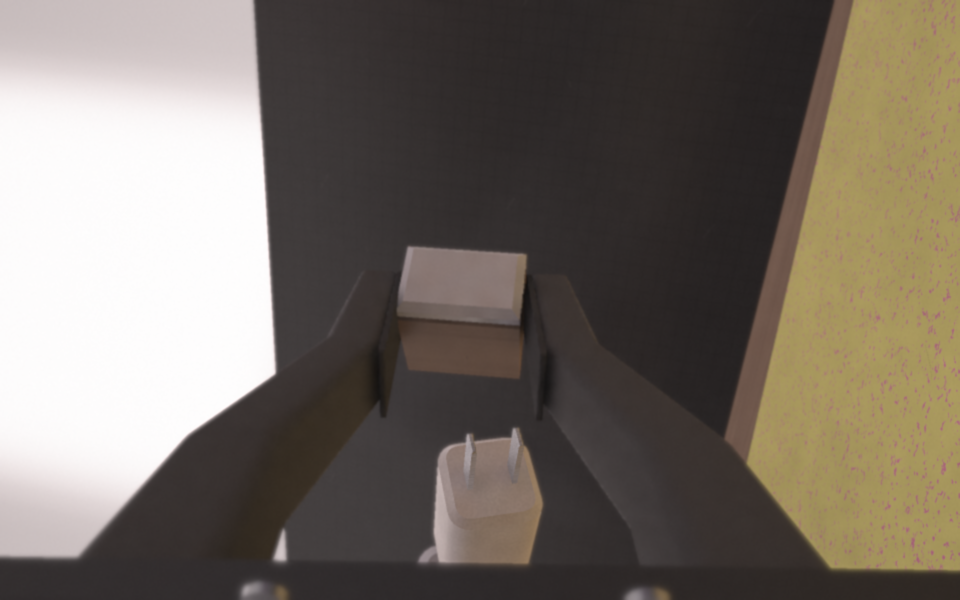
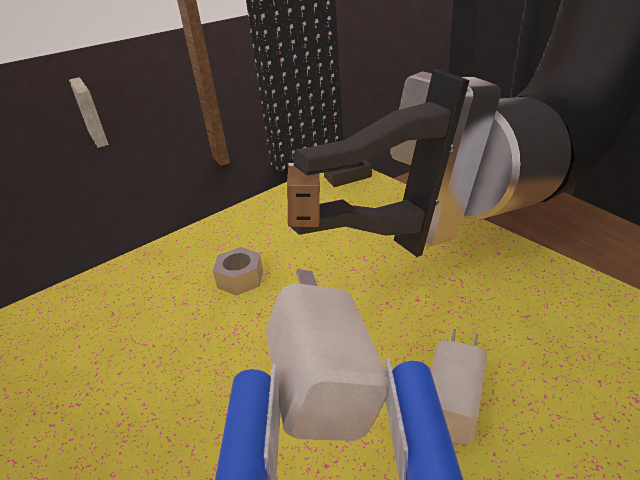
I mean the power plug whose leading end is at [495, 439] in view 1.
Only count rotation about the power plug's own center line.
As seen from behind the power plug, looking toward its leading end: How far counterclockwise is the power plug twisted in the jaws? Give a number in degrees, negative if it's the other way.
-21

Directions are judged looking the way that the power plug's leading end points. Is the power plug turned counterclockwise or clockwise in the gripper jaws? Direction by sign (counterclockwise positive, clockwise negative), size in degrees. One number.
-21

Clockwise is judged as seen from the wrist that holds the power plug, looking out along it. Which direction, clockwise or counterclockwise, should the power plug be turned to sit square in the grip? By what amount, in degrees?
21 degrees counterclockwise
